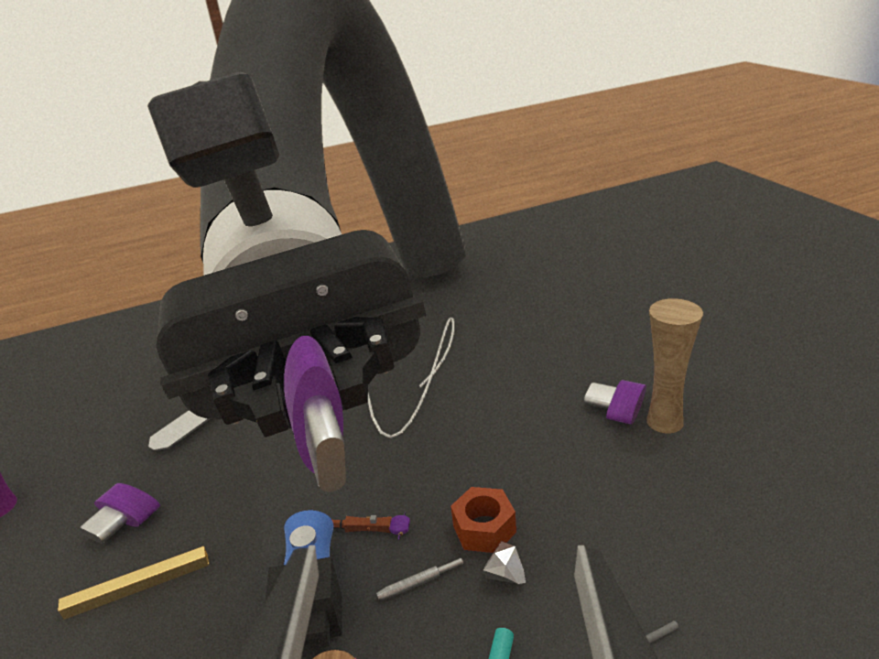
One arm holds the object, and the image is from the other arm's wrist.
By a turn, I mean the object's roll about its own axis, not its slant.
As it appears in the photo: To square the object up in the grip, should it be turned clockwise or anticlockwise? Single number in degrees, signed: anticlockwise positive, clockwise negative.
12
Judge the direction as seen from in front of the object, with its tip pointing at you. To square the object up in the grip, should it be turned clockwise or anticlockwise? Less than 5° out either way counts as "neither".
Anticlockwise
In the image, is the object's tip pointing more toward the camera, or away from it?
Toward
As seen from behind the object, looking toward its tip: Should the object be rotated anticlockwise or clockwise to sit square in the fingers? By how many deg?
12° clockwise
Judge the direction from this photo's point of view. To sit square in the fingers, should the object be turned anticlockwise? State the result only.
Yes
